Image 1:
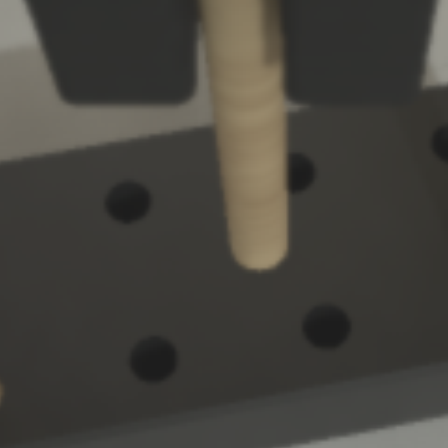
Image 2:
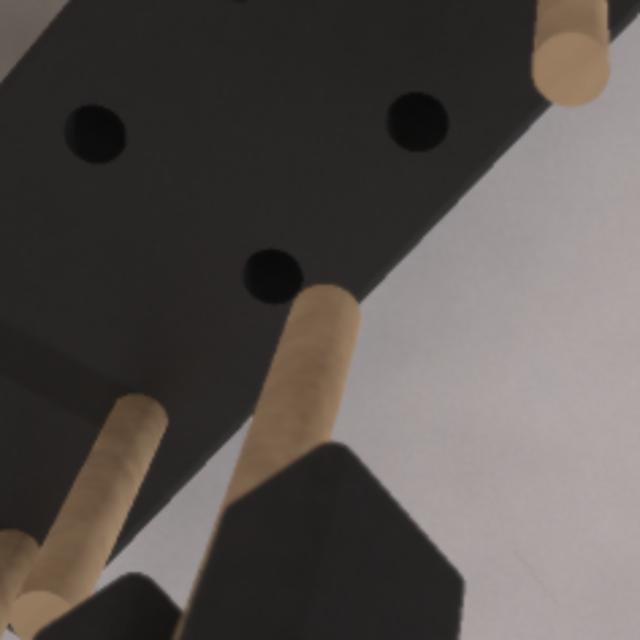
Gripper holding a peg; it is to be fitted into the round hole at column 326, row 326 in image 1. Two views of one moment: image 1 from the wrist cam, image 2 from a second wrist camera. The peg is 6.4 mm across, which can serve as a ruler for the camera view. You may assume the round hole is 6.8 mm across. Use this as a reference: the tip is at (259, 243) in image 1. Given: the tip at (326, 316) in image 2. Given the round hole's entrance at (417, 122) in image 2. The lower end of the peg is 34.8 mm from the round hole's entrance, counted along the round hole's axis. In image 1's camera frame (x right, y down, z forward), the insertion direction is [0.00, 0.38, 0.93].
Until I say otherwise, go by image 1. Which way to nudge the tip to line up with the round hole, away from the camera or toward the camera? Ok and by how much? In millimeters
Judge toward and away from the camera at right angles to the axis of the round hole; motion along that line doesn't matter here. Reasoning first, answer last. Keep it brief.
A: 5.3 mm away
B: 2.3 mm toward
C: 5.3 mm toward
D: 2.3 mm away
Image 1: tip at (259, 243), round hole at (326, 326)
Image 2: tip at (326, 316), round hole at (417, 122)
Let g be the gap along the axis, d the offset away from image 1's camera, and s the offset to the right in image 1
s ≈ -8.3 mm
In image 1 it looks 8.8 mm out along the axis: 0.33 g + 0.94 d + 0.07 s = 8.8
In image 2 it looks 19.0 mm out along the axis: 0.33 g - 0.58 d - 0.74 s = 19.0
Solving: g = 34.9 mm, d = -2.3 mm
Answer: D
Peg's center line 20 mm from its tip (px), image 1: (252, 162)
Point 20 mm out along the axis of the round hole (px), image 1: (330, 274)
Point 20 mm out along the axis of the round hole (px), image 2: (399, 189)
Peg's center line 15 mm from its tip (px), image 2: (302, 393)
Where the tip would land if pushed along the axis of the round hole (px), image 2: (368, 180)
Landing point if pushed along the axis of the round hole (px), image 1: (266, 341)
